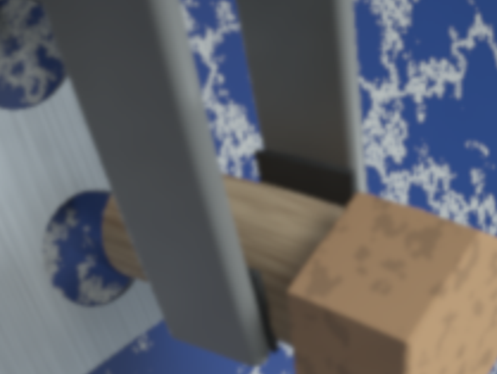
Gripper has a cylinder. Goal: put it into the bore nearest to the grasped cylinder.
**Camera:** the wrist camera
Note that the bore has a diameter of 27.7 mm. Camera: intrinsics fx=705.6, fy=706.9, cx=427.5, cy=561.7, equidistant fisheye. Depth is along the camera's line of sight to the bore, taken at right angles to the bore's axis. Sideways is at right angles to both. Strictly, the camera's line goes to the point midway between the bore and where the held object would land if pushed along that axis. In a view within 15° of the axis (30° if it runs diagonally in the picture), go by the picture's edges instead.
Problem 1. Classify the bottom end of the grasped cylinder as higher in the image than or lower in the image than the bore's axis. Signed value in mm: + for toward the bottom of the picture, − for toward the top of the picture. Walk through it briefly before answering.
Tip at [147, 216], bore at [95, 247]
Gap along the axis ≈ 19.9 mm
Pushed straight in, it lands at [102, 223]
Its miss has a component of 23.3 px toward the top of the picture
Scale that way ≈ 4.25 px/mm
Offset = 23.3 / 4.25 = 5.5 mm
Answer: -5.5
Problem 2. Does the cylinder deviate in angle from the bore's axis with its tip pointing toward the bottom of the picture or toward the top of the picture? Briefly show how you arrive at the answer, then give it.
Tip at [147, 216]
50 mm back along its center line: [333, 284]
If it were straight, that would be at [318, 200]
The difference has a component of 85.7 px toward the bottom of the picture
At about 5.96 px/mm, that's 85.7 / 5.96 = 14.4 mm
Its rear end leans asin(14.4 / 50) = 17° that way, so its tip points toward the top of the picture
Answer: up
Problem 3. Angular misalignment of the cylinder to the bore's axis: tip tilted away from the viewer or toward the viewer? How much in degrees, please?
toward, 7 deg
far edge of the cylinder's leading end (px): [187, 211]
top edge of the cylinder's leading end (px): [155, 164]
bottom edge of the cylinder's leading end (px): [141, 267]
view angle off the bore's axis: 28 deg
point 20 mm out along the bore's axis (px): [140, 243]
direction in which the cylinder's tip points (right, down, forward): [-0.83, -0.48, 0.27]
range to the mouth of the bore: 17.1 cm
